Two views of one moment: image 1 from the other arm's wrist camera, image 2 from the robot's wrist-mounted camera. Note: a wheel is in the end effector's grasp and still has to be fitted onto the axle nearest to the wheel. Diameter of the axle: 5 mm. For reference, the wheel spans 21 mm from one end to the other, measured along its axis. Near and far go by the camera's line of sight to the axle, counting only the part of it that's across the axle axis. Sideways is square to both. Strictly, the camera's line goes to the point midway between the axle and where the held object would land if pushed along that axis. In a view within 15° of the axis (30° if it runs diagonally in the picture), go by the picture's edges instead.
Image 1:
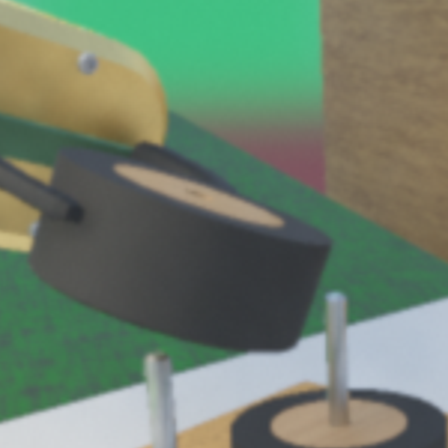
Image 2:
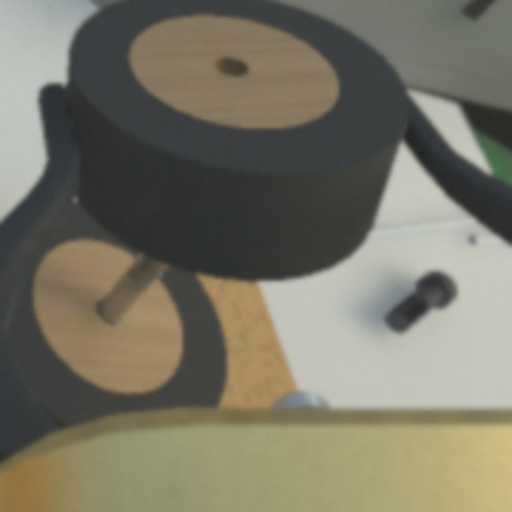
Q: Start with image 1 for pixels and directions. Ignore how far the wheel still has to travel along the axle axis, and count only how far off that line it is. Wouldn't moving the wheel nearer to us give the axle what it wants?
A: No
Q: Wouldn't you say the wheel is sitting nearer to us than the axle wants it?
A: Yes
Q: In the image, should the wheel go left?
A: Yes
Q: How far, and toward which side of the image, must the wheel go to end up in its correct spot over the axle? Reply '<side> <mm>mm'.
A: left 2.4mm
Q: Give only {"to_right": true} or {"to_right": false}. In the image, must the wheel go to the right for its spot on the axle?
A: {"to_right": false}
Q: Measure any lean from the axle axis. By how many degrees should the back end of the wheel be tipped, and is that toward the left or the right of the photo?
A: 21°, toward the left.
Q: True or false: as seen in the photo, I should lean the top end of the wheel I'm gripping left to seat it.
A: True
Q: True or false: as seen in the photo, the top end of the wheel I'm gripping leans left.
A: False
